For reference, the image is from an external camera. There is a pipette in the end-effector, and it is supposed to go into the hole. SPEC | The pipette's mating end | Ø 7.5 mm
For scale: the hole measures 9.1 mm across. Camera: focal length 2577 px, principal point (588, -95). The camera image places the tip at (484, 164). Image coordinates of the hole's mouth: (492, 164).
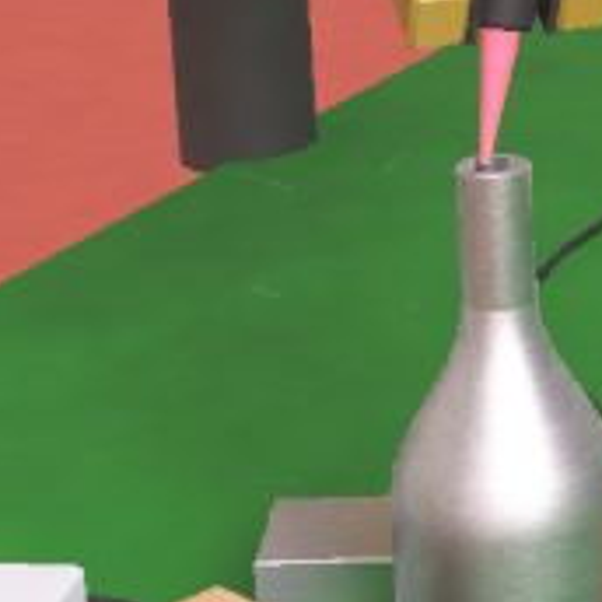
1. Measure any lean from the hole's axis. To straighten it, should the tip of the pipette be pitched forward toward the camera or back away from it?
The tip should be pitched back away from the camera.

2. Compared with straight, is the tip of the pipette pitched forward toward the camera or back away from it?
The tip is pitched forward toward the camera.

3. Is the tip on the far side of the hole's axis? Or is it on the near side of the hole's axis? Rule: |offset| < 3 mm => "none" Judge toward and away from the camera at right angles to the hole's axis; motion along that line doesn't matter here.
none

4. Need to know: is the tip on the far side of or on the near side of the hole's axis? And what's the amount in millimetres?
0.7 mm to the near side

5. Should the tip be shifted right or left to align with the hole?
Right

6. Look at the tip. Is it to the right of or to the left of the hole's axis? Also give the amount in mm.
1.5 mm left

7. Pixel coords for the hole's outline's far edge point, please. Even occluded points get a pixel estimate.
(492, 157)

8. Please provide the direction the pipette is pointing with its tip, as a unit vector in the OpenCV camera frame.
[-0.12, 0.99, 0.01]

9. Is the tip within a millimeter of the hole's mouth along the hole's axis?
Yes

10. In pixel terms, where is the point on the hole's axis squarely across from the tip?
(492, 162)

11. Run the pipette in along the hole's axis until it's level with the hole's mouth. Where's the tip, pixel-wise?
(484, 165)
